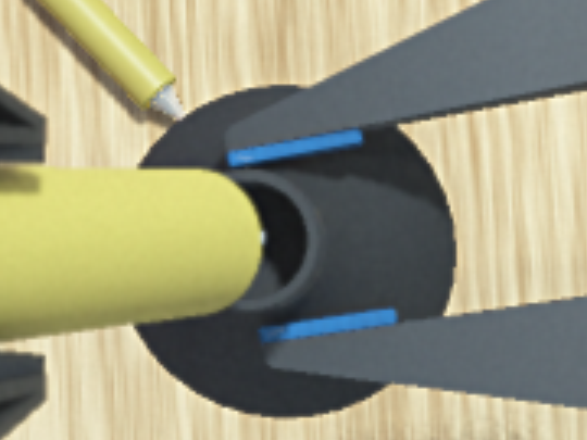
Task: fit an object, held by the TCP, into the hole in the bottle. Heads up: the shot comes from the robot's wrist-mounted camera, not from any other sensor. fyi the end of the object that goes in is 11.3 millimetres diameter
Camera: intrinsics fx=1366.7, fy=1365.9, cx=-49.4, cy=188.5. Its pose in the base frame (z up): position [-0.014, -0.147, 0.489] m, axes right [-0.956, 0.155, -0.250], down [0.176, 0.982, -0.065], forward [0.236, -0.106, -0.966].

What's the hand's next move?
Tilt the object's rear end 21.1° to the right and 3.3° toward the top of the picture, pivoting on its leading end. Move the object 2.4 mm to the left. Then slide it straight in.
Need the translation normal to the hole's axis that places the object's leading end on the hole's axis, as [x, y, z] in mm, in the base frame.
[2.3, -0.4, -0.2]
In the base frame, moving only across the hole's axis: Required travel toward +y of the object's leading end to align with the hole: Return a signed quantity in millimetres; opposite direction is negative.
-0.4
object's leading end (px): (256, 238)
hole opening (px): (246, 239)
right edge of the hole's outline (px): (307, 239)
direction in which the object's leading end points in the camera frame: [0.64, 0.00, 0.77]
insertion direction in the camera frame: [0.32, 0.07, 0.95]
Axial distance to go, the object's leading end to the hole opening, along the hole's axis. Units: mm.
Can't tell exactly from nearly end-on: roughly 0 to 19 mm. A side view would help.
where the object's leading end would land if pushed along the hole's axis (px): (263, 240)
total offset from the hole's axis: 2.4 mm
